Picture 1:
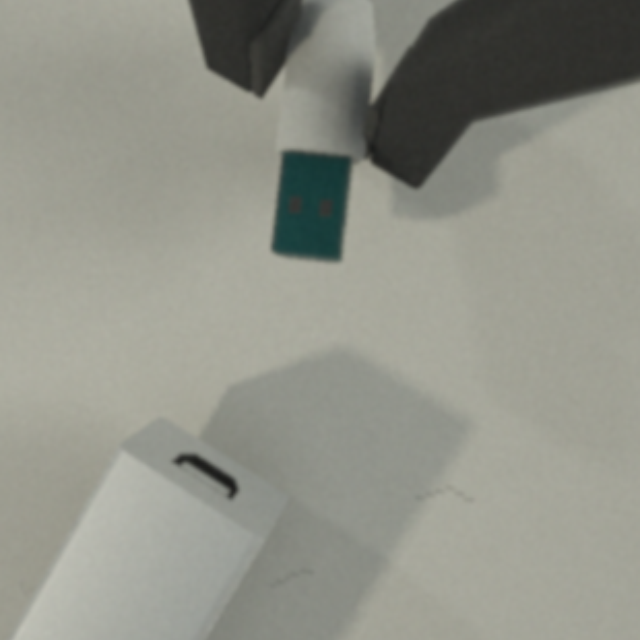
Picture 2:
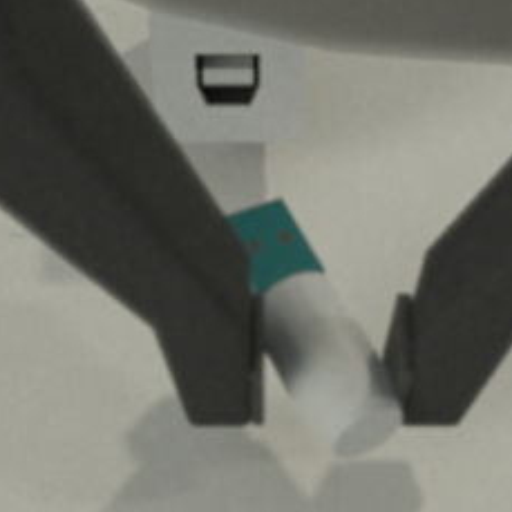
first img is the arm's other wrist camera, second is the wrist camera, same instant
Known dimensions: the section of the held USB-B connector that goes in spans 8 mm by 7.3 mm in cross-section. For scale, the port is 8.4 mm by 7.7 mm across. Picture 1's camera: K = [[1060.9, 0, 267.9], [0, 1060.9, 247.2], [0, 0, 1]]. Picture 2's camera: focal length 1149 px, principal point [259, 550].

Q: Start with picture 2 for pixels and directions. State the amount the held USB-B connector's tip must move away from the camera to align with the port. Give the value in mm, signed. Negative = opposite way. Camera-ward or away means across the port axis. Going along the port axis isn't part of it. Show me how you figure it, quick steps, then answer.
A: Picture 2: tip at [248, 228], port at [227, 80]
Picture 1: tip at [307, 258], port at [208, 473]
Let g be the gap along the axis, d the offset away from picture 2's camera, and s the offset to the right in picture 2
s ≈ 2.8 mm
In picture 2 it looks 15.8 mm out along the axis: 0.56 g + 0.83 d - 0.01 s = 15.8
In picture 1 it looks 26.8 mm out along the axis: 0.95 g + 0.31 d + 0.03 s = 26.8
Solving: g = 28.1 mm, d = 0.1 mm
So: -0.1
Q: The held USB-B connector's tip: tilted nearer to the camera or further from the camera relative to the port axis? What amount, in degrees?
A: nearer, 7 degrees
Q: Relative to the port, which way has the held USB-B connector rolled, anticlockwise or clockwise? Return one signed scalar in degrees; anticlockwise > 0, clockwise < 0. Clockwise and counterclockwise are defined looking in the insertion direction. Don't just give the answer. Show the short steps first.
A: Across its tip, its midline runs from [216, 238] to [279, 217]
Matched to the port, that would run from [216, 238] to [279, 217]
So it's rolled about 0°
So: 0
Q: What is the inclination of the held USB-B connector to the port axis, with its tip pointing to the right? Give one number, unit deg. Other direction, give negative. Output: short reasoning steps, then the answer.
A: Tip at [248, 228]
30 mm back along its center line: [364, 428]
If it were straight, that would be at [246, 427]
The difference has a component of 120.4 px to the right
At about 9.6 px/mm, that's 120.4 / 9.6 = 12.5 mm
Its rear end leans asin(12.5 / 30) = 25° that way, so its tip points to the left
So: -25
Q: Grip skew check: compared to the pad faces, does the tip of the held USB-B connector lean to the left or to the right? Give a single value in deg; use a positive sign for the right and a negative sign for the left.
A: -24
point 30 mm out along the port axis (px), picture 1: [336, 257]
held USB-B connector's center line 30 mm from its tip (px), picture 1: [337, 8]
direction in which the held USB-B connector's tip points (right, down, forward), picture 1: [-0.12, 0.99, -0.08]
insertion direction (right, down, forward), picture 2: [0.00, -0.83, 0.55]
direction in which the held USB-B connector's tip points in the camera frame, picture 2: [-0.41, -0.82, 0.39]
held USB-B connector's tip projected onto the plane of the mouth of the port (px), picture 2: [249, 81]
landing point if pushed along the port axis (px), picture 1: [189, 460]
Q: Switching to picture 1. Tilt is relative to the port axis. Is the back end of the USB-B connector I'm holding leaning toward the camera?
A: No.
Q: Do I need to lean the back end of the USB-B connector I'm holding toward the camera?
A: Yes.
